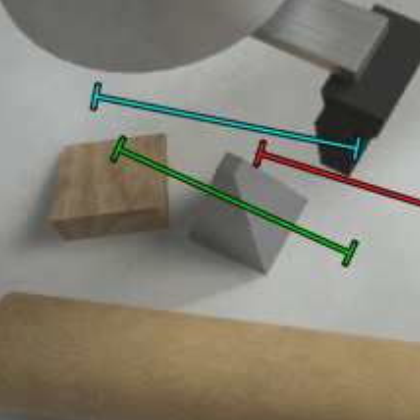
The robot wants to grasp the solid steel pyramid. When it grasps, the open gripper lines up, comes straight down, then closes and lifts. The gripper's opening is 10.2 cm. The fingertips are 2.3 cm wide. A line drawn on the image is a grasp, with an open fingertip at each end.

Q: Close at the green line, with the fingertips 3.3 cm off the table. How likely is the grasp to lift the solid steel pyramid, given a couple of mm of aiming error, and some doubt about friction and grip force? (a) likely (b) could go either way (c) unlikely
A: a
